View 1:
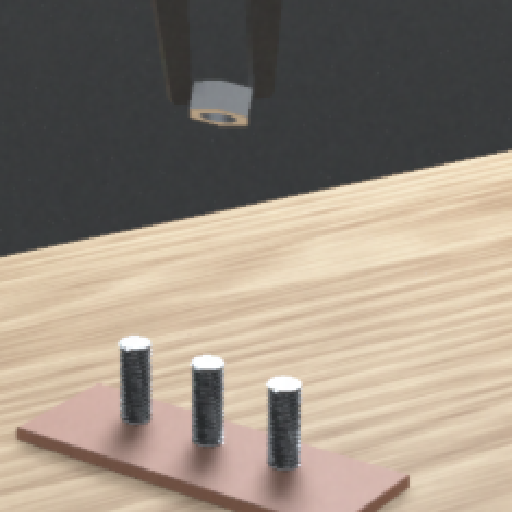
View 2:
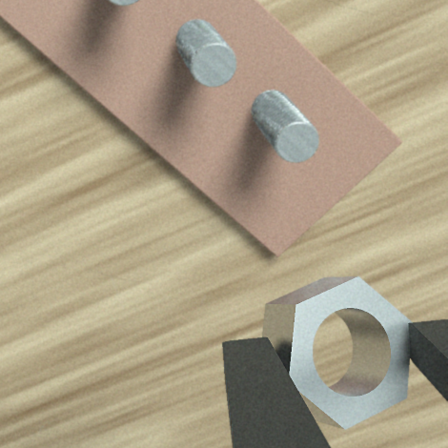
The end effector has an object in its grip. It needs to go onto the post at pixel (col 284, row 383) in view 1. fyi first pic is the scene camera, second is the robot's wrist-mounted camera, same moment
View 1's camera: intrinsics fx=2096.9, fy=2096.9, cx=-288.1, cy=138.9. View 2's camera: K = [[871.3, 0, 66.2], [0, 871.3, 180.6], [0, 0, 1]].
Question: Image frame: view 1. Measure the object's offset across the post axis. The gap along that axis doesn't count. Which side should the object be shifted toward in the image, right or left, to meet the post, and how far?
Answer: Right, 19.1 mm
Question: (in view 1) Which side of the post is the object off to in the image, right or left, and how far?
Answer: Left, 19.1 mm
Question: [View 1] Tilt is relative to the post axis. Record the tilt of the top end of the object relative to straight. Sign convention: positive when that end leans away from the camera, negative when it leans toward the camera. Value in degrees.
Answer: 30.2°
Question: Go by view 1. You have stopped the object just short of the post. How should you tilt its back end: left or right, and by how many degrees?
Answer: Left, 7.5°
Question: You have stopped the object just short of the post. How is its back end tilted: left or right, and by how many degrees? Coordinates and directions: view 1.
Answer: Right, 7.5°
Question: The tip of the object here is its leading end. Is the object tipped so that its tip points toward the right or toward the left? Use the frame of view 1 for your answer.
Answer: Its tip points toward the left.
